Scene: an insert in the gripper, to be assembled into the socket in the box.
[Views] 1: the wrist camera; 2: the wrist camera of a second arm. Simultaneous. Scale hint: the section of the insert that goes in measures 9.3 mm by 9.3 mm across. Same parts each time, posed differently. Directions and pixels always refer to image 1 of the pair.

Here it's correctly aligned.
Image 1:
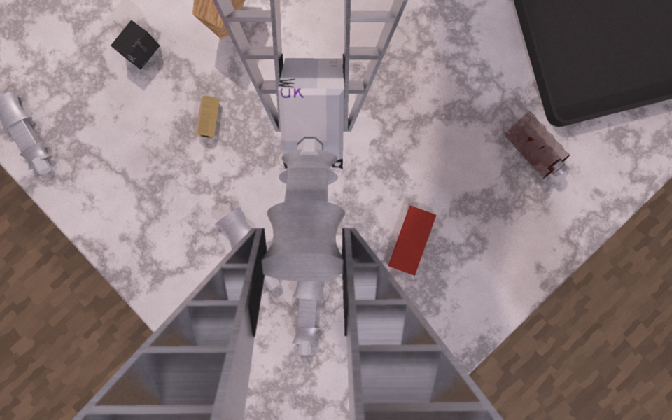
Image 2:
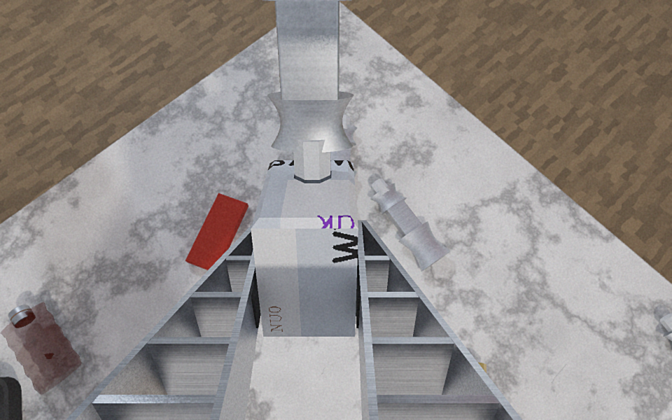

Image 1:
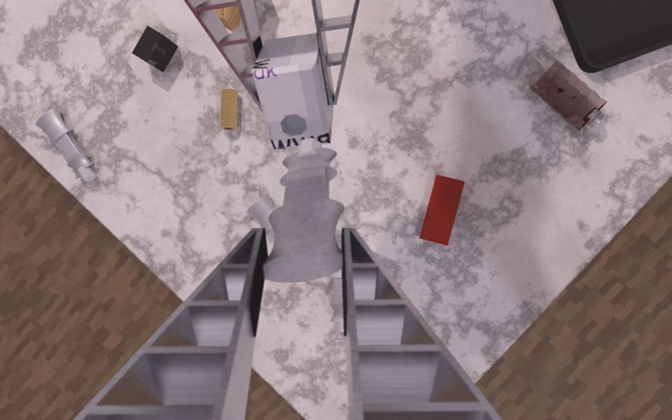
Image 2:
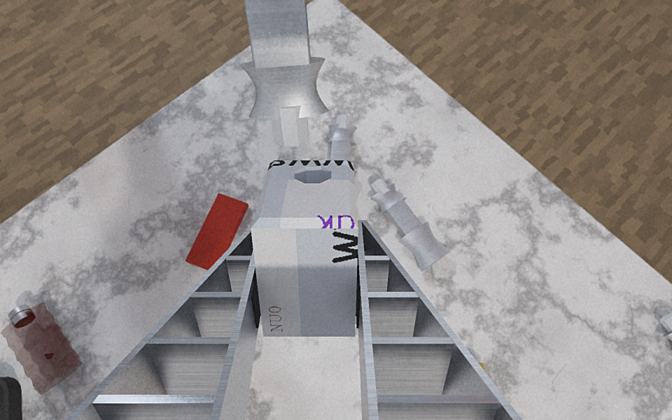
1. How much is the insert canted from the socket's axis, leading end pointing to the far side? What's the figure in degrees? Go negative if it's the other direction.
2.8
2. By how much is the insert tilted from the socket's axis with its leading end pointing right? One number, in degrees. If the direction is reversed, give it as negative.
-2.3
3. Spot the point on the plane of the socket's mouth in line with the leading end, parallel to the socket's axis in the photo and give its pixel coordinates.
[311, 139]
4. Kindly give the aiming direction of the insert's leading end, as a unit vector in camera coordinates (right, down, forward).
[-0.01, -0.59, 0.81]

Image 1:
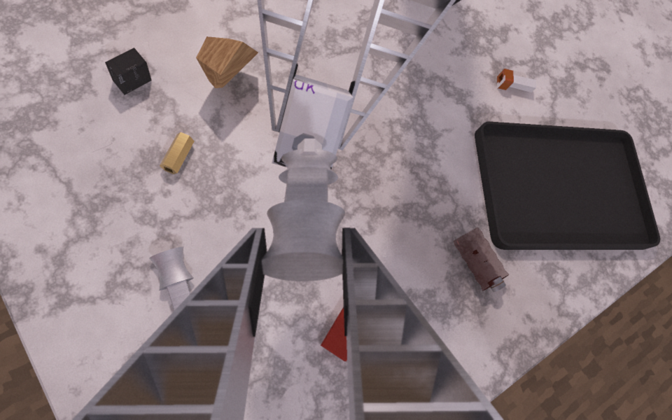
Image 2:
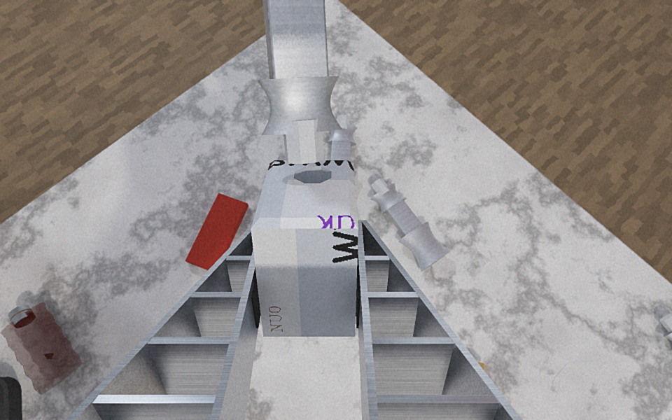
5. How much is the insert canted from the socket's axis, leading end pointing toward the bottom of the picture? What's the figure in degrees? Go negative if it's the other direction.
-16.7
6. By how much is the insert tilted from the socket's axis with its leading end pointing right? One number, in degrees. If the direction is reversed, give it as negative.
1.7
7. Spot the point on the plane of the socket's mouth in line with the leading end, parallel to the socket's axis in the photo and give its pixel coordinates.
[310, 146]
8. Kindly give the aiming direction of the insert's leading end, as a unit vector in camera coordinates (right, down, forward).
[-0.01, -0.59, 0.81]
